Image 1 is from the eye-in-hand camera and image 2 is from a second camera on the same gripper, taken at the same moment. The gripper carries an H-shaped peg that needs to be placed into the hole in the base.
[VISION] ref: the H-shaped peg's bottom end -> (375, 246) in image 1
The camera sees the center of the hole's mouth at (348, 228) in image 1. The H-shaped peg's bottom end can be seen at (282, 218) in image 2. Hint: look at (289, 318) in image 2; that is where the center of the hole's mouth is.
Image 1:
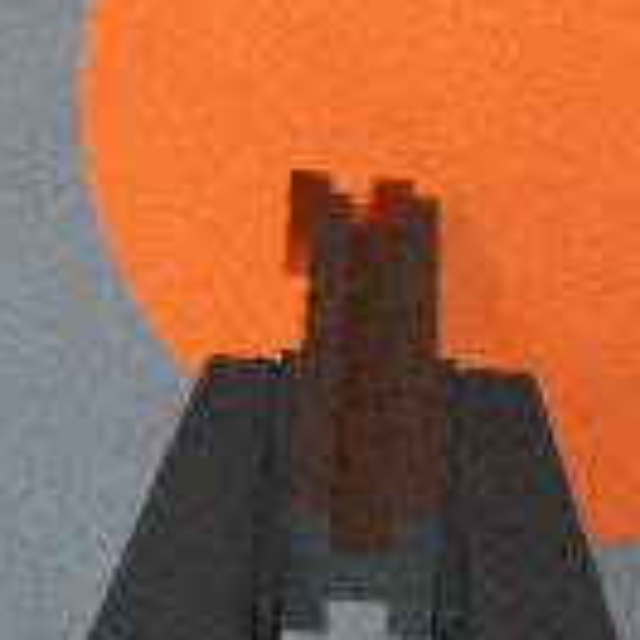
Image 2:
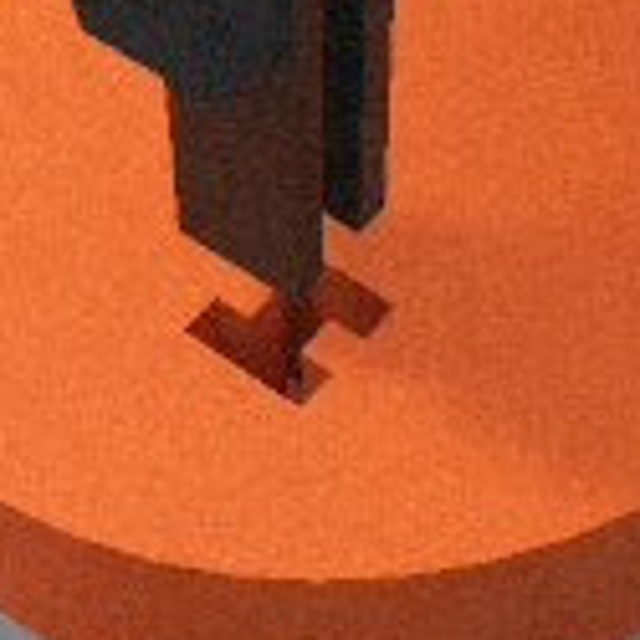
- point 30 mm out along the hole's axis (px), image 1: (323, 438)
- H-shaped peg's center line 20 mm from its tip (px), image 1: (368, 390)
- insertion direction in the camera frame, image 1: [0.14, -0.51, 0.85]
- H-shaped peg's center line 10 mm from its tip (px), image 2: (279, 113)
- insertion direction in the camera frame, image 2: [0.06, 0.42, 0.91]
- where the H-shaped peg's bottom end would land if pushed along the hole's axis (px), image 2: (286, 278)
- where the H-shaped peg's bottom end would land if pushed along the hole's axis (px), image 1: (378, 207)
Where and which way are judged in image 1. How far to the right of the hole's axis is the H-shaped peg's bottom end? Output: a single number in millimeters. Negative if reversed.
2
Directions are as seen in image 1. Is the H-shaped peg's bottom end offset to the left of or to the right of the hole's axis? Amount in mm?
right, 2 mm
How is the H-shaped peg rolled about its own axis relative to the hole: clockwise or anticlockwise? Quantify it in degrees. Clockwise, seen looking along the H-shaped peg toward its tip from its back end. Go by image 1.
anticlockwise, 2 deg
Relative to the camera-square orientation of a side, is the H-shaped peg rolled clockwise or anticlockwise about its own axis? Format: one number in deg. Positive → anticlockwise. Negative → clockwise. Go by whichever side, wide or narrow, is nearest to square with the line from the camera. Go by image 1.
0
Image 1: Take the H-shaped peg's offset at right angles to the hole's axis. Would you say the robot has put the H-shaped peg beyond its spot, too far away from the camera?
No
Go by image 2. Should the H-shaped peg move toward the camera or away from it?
toward
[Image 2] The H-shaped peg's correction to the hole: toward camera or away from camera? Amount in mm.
Toward camera, 3 mm.
